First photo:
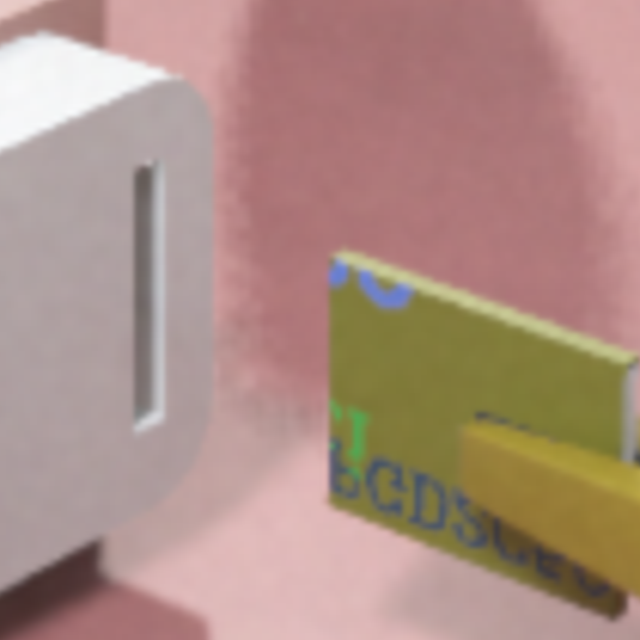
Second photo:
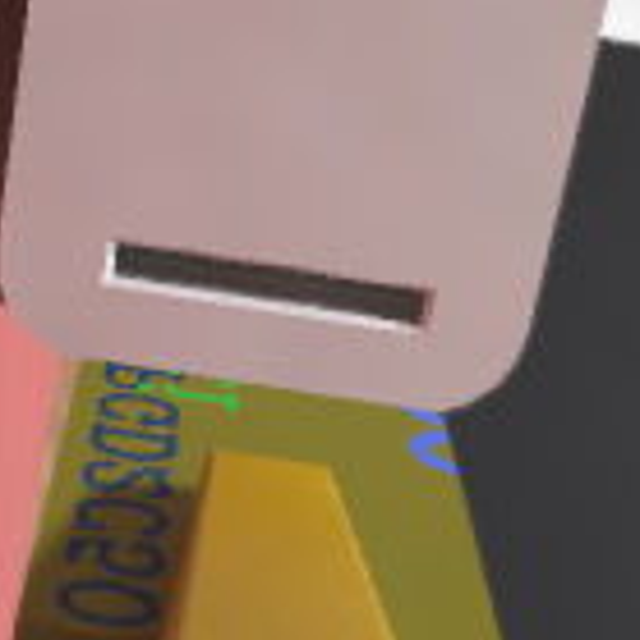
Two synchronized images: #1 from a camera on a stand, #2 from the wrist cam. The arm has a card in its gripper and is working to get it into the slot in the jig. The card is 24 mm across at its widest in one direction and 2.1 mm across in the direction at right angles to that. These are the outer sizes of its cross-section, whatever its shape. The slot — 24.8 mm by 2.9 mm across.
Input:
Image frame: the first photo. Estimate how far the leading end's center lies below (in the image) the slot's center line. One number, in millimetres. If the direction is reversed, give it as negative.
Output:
+1.0
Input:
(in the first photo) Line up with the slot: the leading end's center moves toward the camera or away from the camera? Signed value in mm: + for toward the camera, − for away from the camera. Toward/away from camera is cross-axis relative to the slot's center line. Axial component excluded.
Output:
-0.1
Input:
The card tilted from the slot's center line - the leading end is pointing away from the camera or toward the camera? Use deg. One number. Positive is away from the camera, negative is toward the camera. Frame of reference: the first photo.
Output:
+1
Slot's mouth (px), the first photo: (148, 297)
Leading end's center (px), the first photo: (335, 378)
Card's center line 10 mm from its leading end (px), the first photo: (423, 412)
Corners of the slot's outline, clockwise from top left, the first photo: (137, 175), (159, 165), (159, 415), (138, 426)
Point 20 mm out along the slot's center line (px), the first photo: (320, 360)
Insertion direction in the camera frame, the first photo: [-0.73, -0.29, 0.62]
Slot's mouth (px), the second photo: (270, 286)
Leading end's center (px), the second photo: (260, 398)
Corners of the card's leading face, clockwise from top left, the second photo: (82, 356), (441, 411), (435, 439), (77, 385)
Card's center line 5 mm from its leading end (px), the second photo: (260, 430)
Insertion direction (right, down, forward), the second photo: [0.01, -0.32, 0.95]
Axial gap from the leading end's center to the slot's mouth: 22.3 mm
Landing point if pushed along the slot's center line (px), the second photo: (261, 277)
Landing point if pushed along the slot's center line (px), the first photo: (143, 307)
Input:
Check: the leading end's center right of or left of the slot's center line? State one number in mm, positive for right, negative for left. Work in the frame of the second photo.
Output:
-0.7
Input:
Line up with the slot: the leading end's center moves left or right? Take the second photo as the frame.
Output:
Right
